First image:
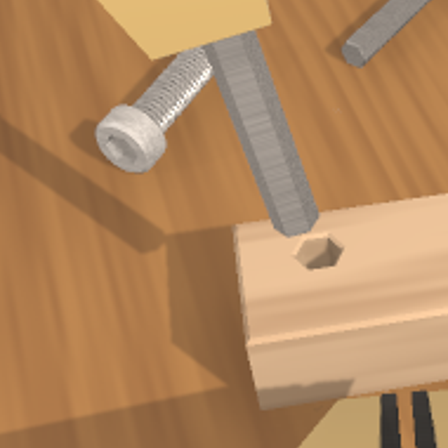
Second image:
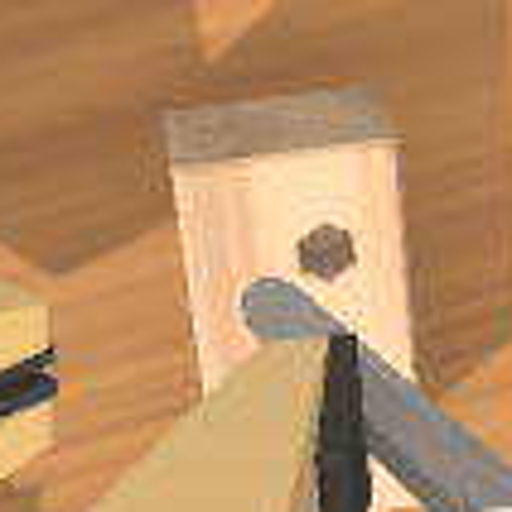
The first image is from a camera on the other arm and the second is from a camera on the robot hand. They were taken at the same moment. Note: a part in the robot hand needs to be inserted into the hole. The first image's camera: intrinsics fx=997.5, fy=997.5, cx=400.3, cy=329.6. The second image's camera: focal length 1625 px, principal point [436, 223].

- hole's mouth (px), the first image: [318, 250]
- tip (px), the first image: [298, 224]
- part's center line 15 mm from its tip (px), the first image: [264, 133]
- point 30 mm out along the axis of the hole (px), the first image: [299, 97]
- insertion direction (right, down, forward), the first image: [0.02, 0.62, 0.78]
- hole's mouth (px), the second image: [328, 253]
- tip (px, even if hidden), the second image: [268, 303]
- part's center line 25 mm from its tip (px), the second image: [347, 376]
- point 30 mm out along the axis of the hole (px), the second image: [373, 387]
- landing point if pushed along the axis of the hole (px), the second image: [253, 242]
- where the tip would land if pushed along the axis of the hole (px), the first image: [307, 292]
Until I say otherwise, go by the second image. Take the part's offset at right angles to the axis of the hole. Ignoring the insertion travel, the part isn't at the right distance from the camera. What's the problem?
It's too close to the camera.
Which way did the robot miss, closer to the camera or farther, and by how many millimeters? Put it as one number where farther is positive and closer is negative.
-4 mm
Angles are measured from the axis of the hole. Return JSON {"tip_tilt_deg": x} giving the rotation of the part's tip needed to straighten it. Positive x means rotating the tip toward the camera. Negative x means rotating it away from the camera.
{"tip_tilt_deg": 8}
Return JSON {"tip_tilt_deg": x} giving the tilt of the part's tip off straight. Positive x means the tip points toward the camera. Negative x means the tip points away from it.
{"tip_tilt_deg": -8}
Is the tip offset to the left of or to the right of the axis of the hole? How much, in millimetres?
8 mm left
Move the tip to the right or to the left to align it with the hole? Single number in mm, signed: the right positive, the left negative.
8
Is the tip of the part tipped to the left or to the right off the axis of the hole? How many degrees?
13 deg left
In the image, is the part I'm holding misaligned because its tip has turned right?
No
